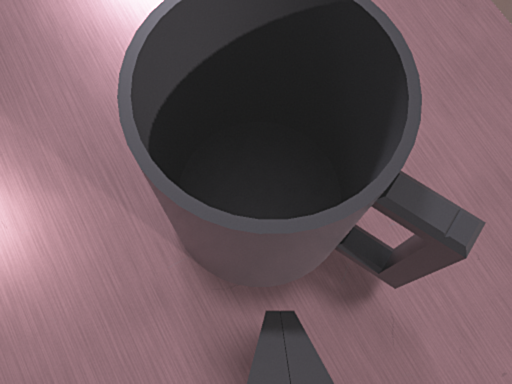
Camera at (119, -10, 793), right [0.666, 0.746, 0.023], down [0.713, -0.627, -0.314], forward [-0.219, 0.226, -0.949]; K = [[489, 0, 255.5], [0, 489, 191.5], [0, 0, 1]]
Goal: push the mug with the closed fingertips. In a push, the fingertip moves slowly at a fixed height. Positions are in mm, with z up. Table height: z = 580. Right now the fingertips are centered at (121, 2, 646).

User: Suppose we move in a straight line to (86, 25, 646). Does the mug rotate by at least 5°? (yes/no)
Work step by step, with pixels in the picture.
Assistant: The push goes from (278, 332) to (256, 196).
In the picture, it goes mostly up.
The center of mass is at (276, 172). Projected to the push's height, it's at (281, 147).
The push's line passes left of the center of mass.
Pushing up, left of the center of mass, turns it clockwise.
Answer: yes

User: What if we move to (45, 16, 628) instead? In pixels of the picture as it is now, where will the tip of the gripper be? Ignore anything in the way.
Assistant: (164, 145)

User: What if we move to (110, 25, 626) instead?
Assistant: (303, 263)

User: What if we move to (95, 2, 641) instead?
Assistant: (220, 267)

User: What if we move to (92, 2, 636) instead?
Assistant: (215, 263)

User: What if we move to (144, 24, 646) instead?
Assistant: (388, 341)

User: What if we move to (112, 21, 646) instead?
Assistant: (304, 262)
